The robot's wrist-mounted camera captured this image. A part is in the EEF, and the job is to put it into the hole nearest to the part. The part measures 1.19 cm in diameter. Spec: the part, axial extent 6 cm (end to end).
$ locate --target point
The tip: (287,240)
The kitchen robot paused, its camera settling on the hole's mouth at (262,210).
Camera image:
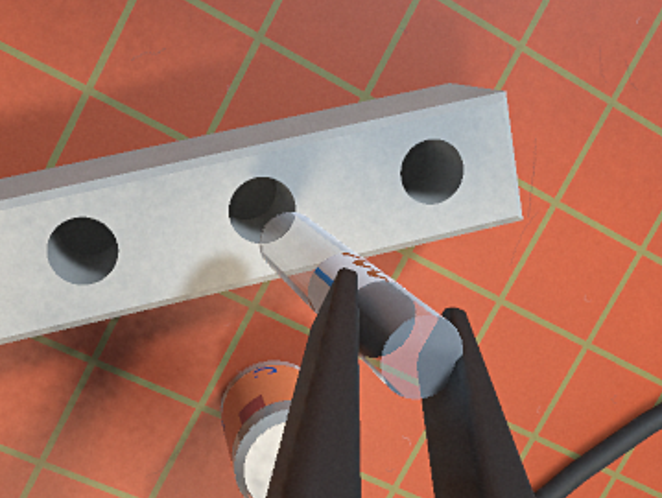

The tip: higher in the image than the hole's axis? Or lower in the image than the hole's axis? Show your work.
Tip at (287,240), hole at (262,210)
Gap along the axis ≈ 19.1 mm
Pushed straight in, it lands at (272,221)
Its miss has a component of 11.5 px toward the bottom of the picture
Scale that way ≈ 4.64 px/mm
Offset = 11.5 / 4.64 = 2.5 mm
Answer: lower
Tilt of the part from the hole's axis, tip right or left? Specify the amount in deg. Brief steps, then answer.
Tip at (287,240)
50 mm back along its center line: (392,331)
If it were straight, that would be at (347,317)
The difference has a component of 46.2 px right
At about 6.88 px/mm, that's 46.2 / 6.88 = 6.7 mm
Its back end leans asin(6.7 / 50) = 8° that way, so its tip points left
Answer: left, 8 deg
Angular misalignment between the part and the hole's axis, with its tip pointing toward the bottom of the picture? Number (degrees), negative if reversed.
-3
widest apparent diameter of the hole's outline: 68 px
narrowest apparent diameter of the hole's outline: 66 px
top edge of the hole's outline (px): (262,176)
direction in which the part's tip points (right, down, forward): [-0.32, -0.26, 0.91]
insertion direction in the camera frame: [-0.19, -0.22, 0.96]
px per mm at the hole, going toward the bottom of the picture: 4.7
